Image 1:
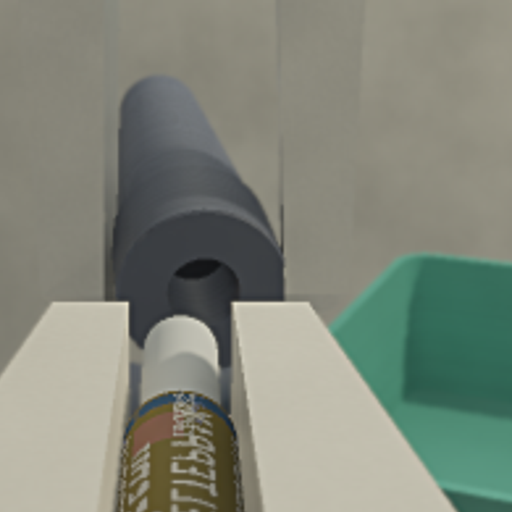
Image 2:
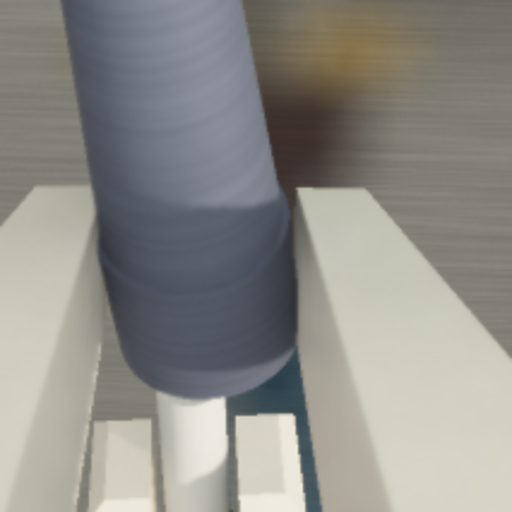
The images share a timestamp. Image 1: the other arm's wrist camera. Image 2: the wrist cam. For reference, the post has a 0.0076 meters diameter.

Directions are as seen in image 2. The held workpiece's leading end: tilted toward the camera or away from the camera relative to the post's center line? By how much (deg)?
Away, 6.7°

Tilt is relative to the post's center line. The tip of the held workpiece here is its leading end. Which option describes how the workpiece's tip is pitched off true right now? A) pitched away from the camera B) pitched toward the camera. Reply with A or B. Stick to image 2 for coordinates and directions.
A

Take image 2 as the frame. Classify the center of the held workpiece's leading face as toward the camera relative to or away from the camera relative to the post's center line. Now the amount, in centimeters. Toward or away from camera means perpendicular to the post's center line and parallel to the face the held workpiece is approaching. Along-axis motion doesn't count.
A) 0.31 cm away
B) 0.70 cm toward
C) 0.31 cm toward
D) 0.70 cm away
C

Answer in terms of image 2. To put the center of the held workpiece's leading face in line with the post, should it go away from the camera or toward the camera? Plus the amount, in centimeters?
Away, 0.31 cm

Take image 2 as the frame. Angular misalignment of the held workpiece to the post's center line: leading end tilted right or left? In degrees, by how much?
Right, 5.1°
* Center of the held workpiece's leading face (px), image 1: (203, 292)
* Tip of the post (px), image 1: (180, 351)
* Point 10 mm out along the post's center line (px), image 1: (180, 321)
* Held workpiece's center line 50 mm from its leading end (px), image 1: (168, 152)
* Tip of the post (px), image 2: (189, 380)
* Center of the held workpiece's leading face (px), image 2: (210, 326)
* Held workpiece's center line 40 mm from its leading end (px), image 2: (154, 20)
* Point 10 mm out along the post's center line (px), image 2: (185, 312)
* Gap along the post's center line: 1.07 cm
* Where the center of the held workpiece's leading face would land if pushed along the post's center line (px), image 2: (213, 400)
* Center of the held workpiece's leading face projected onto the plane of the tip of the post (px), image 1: (205, 323)
